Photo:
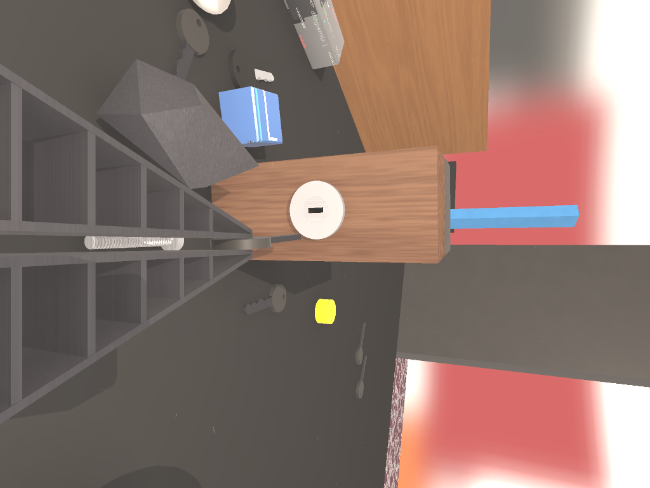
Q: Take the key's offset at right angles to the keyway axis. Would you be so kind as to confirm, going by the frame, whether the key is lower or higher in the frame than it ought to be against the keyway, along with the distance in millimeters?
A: Lower, 12.2 mm
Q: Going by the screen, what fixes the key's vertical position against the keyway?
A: Bring it higher
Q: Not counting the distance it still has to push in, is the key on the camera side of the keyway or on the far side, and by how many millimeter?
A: On the far side, 3.7 mm.
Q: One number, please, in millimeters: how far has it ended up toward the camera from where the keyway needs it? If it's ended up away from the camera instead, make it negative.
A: -3.7 mm
